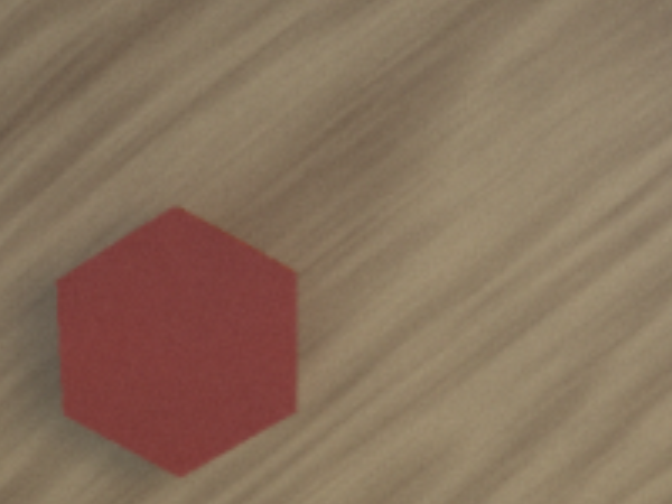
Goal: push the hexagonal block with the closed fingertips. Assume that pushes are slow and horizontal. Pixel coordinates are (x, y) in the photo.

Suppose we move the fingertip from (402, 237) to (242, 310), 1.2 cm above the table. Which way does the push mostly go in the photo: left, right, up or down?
left

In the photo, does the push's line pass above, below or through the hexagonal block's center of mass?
Through it

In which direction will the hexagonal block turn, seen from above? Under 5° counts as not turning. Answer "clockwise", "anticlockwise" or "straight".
straight
